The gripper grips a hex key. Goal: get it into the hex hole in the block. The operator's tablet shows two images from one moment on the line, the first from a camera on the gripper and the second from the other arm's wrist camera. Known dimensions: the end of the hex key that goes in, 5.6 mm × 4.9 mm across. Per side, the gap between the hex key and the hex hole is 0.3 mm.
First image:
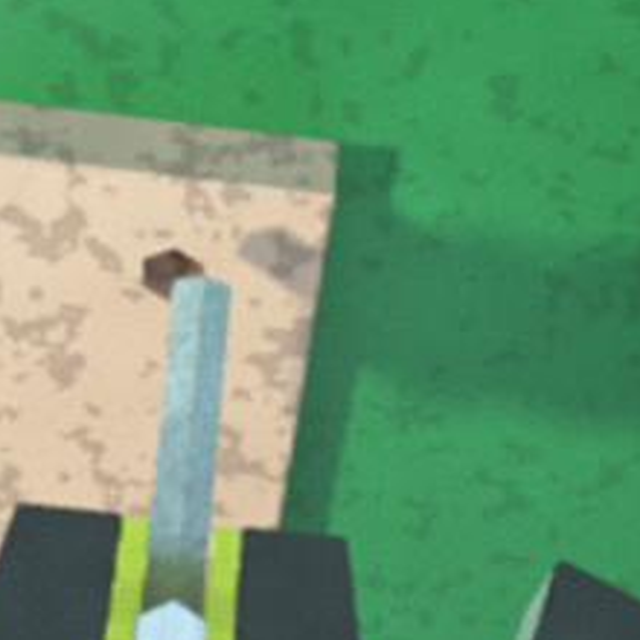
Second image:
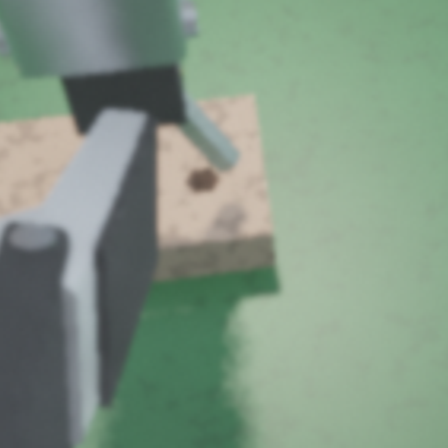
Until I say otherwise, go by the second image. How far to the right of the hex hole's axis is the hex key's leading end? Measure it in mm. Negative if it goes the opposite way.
4.6
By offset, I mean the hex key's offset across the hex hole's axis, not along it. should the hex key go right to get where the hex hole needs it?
no
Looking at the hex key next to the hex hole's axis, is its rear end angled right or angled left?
Left
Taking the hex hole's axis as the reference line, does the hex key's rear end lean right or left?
Left
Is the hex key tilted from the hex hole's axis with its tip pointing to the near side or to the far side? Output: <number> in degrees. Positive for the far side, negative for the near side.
0.2
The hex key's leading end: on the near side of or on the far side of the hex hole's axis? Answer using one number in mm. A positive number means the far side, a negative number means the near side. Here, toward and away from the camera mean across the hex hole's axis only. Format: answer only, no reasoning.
-3.0
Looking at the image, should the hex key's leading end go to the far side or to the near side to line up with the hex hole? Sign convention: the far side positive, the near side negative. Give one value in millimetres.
3.0
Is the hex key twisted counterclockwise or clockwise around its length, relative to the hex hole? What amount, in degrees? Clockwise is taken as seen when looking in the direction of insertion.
0.1° counterclockwise
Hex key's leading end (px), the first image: (202,287)
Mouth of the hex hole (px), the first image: (172,275)
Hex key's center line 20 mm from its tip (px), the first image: (182,505)
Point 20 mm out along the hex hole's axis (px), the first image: (152,423)
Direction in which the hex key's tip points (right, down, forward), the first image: [0.07, -0.93, 0.37]
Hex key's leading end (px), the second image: (228,161)
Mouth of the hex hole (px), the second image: (202,180)
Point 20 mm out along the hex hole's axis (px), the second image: (188,96)
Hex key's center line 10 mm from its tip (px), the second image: (195,126)
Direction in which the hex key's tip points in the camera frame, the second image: [0.40, 0.50, 0.77]
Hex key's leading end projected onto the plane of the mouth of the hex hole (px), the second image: (232,189)
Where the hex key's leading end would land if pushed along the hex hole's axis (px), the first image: (208,237)
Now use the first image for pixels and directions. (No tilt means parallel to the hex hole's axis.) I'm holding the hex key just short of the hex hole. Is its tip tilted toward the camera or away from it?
Toward the camera.
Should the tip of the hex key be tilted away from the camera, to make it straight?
Yes
